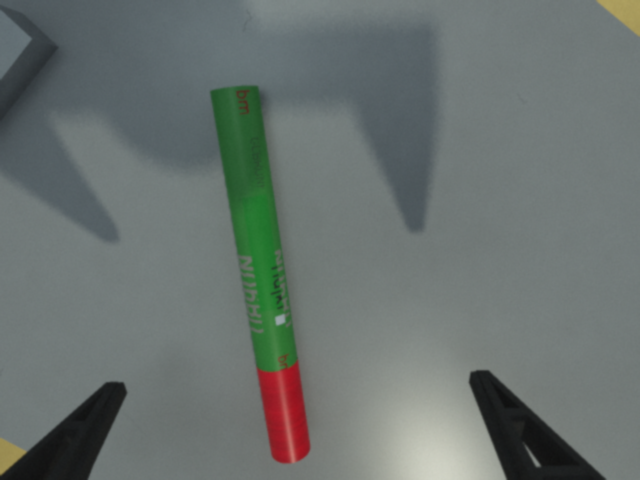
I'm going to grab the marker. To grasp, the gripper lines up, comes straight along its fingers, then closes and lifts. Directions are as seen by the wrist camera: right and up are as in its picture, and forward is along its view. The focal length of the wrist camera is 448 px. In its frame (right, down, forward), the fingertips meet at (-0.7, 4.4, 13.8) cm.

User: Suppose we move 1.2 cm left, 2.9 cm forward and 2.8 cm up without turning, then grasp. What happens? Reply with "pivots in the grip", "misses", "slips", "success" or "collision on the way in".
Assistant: success
